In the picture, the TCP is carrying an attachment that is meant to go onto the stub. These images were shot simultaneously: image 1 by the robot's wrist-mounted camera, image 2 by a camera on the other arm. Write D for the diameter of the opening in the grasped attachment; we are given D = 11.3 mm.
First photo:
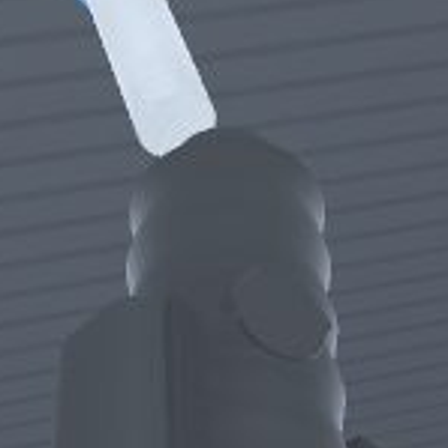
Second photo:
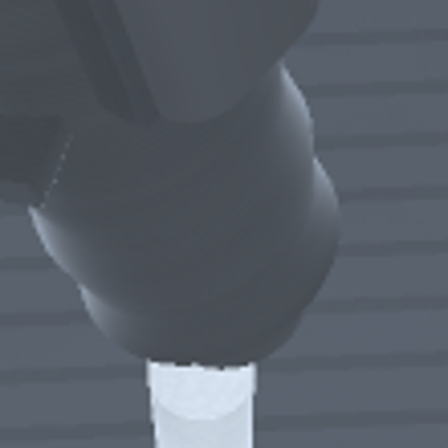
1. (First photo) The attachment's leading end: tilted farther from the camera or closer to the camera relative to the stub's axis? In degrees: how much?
10° farther

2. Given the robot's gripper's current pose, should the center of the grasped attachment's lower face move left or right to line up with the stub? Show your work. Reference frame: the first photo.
Leading end at (226, 172), stub at (177, 125)
Gap along the axis ≈ 12.0 mm
Pushed straight on, it lands at (202, 116)
Its miss has a component of 26.7 px right
Scale that way ≈ 7.26 px/mm
Offset = 26.7 / 7.26 = 3.7 mm
=> left

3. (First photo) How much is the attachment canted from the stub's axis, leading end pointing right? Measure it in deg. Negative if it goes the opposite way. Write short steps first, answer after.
Leading end at (226, 172)
30 mm back along its center line: (229, 328)
If it were straight, that would be at (297, 337)
The difference has a component of 58.6 px left
At about 8.57 px/mm, that's 58.6 / 8.57 = 6.8 mm
Its back end leans asin(6.8 / 30) = 13° that way, so its leading end points right
=> +13
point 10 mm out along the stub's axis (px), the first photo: (196, 172)
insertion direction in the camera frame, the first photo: [-0.28, -0.76, 0.59]
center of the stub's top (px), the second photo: (201, 371)
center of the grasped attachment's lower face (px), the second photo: (234, 301)
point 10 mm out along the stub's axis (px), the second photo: (198, 323)
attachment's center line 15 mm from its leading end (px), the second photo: (187, 205)
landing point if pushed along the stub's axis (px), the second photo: (234, 361)

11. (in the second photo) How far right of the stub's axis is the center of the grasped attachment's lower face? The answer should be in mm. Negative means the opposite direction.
+3.5

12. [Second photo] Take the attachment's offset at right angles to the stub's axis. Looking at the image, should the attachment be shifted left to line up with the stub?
Yes
